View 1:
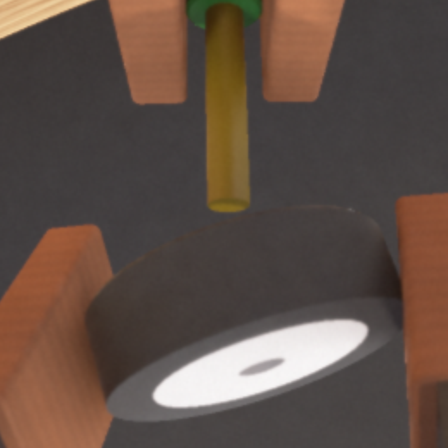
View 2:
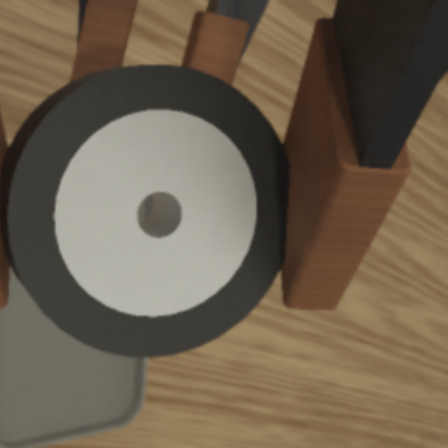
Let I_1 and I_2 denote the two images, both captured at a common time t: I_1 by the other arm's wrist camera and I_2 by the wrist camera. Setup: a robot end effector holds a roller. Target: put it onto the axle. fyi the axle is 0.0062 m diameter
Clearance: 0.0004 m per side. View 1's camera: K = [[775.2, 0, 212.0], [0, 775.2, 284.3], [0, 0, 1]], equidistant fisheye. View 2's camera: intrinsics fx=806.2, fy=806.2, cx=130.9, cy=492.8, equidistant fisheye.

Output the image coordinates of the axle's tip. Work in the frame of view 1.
(228, 205)

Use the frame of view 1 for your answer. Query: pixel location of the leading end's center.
(234, 282)

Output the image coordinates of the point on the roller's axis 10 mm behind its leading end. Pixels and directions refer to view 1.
(254, 345)

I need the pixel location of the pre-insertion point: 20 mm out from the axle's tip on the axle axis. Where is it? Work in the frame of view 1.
(231, 340)

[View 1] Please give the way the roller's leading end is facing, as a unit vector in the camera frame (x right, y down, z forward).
[-0.28, -0.89, 0.35]

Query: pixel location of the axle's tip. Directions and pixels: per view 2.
(133, 173)

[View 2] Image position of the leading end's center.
(133, 202)

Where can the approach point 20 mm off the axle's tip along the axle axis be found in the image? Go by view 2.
(133, 195)

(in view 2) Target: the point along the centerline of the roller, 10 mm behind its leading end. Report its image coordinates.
(152, 211)

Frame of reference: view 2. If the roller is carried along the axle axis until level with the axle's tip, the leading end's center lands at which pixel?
(133, 190)

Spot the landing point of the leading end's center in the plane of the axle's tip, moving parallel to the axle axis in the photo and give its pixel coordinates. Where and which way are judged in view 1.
(232, 211)

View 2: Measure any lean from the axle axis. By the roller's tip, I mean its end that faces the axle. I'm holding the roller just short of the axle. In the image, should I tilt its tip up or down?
Up

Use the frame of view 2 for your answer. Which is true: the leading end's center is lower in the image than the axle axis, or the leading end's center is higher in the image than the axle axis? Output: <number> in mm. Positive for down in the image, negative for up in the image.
+3.0

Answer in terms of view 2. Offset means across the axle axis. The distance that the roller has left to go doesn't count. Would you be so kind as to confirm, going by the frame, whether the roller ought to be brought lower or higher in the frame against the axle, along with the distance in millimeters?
Higher, 3.0 mm
